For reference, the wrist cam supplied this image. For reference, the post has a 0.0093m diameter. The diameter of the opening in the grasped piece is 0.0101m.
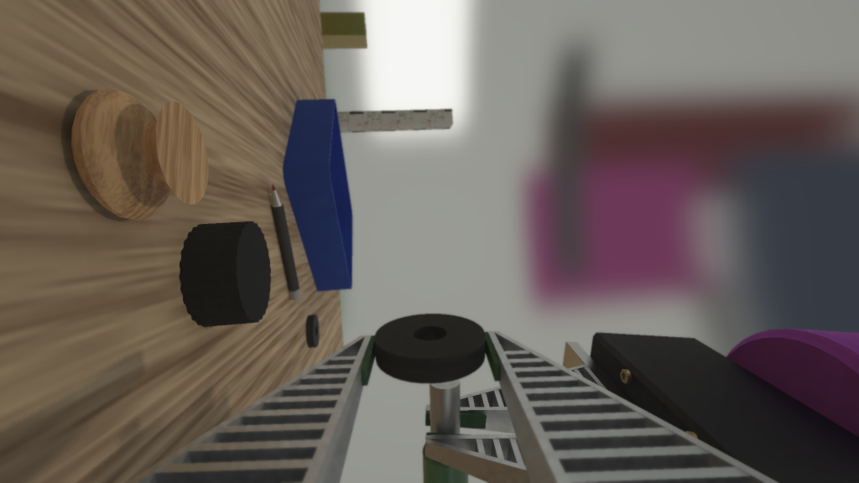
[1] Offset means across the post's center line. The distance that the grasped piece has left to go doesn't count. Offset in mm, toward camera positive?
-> 4.7 mm

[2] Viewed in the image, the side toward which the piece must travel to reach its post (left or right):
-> Right
